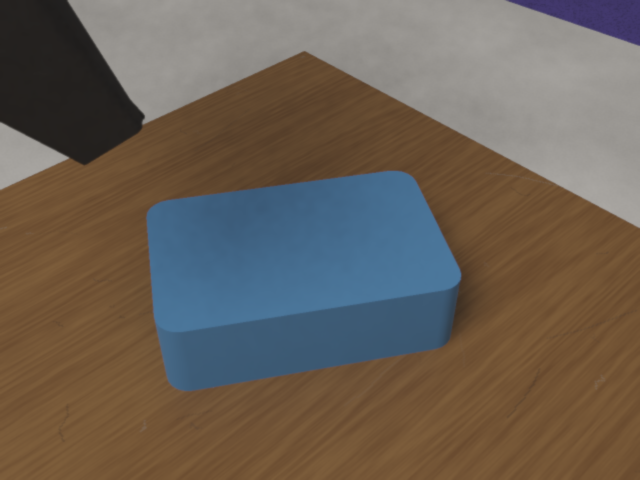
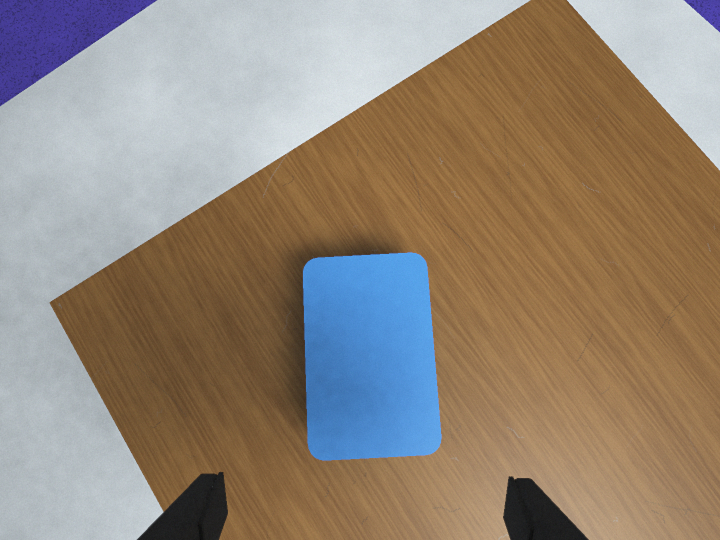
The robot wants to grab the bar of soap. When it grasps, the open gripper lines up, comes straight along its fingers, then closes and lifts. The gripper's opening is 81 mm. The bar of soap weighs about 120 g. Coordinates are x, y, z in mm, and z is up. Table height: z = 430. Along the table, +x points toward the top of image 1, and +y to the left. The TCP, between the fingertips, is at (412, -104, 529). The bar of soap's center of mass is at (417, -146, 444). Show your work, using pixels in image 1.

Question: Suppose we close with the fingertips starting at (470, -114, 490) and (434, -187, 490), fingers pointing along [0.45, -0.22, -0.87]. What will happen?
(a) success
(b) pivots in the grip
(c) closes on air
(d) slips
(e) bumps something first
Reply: Open fingertips: (206, 64) and (432, 124)
Their height above the table: 60 mm
Way in: clear.
Between the pads: nothing. They close 34 mm short of it.
Answer: c
